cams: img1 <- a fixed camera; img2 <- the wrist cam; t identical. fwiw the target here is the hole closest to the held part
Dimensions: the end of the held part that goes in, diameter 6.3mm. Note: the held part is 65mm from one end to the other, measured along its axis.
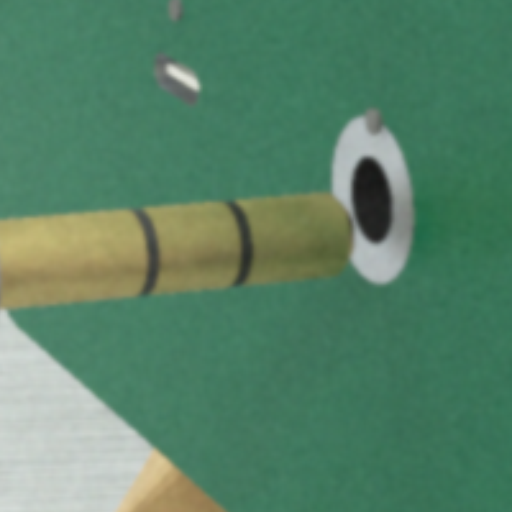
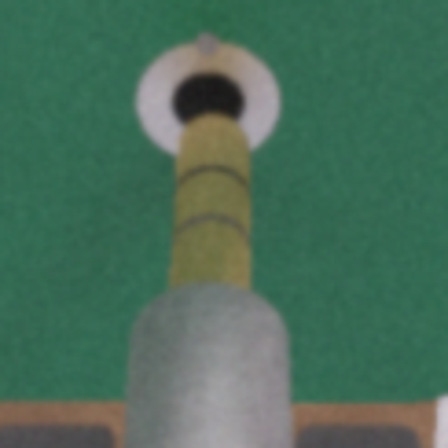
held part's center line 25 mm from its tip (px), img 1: (33, 261)
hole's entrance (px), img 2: (208, 102)
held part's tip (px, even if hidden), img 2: (213, 140)
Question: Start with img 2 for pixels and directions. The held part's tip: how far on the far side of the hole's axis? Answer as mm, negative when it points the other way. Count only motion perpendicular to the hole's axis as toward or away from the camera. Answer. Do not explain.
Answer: +2
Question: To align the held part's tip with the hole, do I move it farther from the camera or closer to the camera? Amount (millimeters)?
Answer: closer, 2 mm
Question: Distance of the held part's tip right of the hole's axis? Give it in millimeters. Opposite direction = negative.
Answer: +1
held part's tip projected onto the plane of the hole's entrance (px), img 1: (373, 229)
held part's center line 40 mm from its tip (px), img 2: (207, 430)
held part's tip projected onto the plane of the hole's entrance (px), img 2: (213, 123)
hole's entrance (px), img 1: (372, 199)
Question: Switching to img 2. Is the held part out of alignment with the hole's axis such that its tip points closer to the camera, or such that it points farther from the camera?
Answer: farther
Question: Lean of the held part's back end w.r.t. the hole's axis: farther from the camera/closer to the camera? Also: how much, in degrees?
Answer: closer, 2.1 deg
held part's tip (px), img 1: (341, 233)
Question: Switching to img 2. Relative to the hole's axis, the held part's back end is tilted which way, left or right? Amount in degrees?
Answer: left, 0.2 deg
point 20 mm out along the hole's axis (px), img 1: (130, 230)
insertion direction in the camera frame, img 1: [0.90, -0.12, 0.41]
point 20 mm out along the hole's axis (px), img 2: (205, 235)
